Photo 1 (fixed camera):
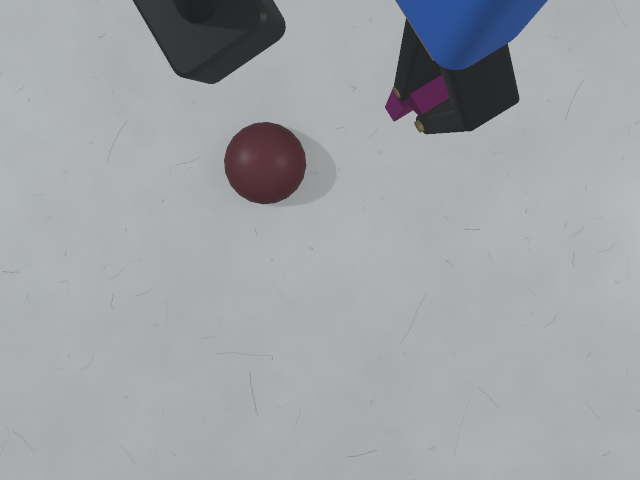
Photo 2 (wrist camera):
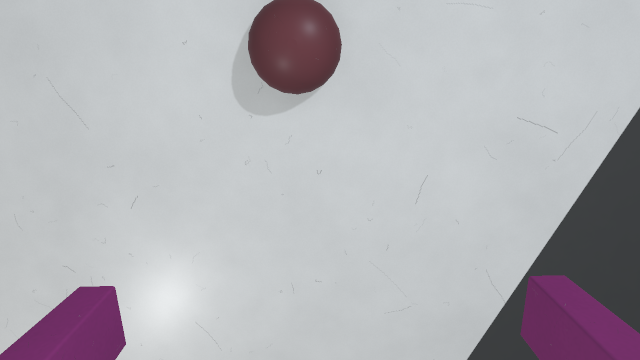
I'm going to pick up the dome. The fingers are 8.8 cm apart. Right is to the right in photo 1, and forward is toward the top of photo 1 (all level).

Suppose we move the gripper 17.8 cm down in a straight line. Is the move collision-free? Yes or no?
No
